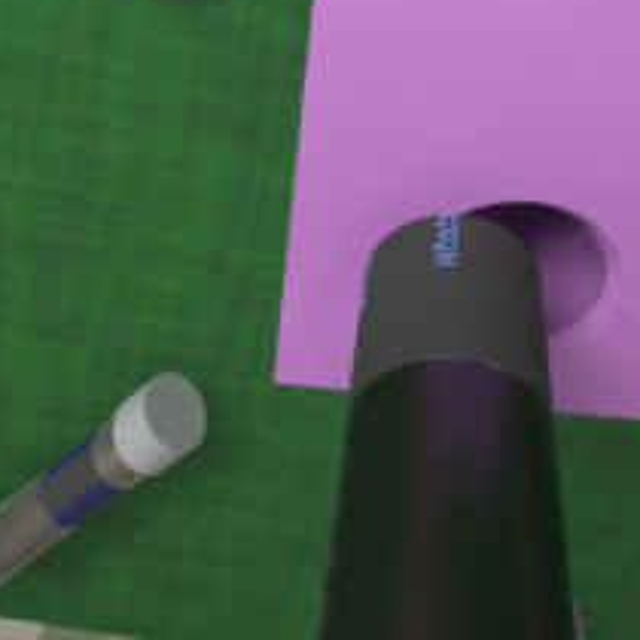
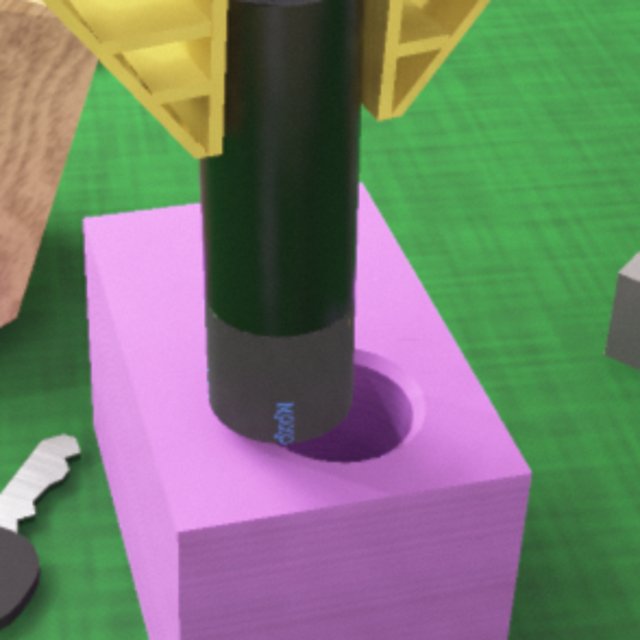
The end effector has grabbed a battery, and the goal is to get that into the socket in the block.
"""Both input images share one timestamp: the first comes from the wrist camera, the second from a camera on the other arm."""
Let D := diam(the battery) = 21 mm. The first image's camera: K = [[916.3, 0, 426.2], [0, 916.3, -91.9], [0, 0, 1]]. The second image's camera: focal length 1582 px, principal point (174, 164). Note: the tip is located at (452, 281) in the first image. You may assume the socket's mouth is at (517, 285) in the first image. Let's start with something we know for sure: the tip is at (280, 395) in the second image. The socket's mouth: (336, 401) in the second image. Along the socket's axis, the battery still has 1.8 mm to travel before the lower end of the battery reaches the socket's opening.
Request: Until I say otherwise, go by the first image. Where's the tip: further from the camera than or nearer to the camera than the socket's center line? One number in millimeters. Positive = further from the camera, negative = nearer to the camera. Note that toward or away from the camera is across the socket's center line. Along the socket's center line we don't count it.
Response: -3
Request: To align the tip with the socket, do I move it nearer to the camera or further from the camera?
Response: Further
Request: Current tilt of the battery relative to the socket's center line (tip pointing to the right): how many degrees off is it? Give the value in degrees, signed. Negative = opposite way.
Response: +2
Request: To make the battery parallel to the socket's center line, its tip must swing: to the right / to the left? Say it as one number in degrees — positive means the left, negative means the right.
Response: +2
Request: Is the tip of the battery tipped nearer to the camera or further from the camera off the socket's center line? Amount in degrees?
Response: Nearer, 1 degree
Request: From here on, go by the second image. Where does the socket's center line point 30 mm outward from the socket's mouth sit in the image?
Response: (346, 233)
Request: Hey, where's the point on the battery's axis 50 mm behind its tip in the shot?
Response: (278, 102)
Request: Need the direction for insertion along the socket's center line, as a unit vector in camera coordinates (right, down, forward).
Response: [0.01, 0.85, 0.53]
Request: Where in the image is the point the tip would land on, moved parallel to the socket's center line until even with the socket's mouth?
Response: (279, 404)
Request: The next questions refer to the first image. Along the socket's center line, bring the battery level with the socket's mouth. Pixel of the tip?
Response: (452, 270)
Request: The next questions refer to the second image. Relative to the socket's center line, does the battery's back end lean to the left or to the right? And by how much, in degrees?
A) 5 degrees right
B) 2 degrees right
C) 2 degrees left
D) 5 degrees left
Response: C
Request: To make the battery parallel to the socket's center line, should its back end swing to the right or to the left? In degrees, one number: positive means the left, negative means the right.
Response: -2
